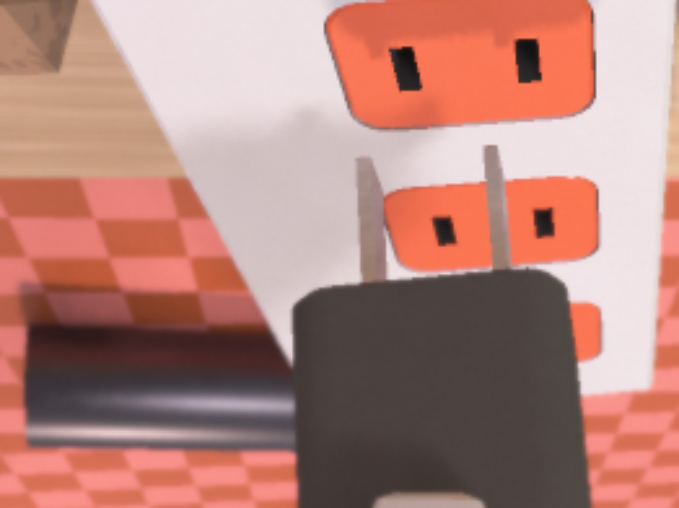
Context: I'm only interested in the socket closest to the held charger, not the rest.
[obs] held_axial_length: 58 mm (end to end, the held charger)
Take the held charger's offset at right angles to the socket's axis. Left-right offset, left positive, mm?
4 mm
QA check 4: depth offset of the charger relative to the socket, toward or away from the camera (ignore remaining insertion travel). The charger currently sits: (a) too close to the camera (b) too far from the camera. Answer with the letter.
b
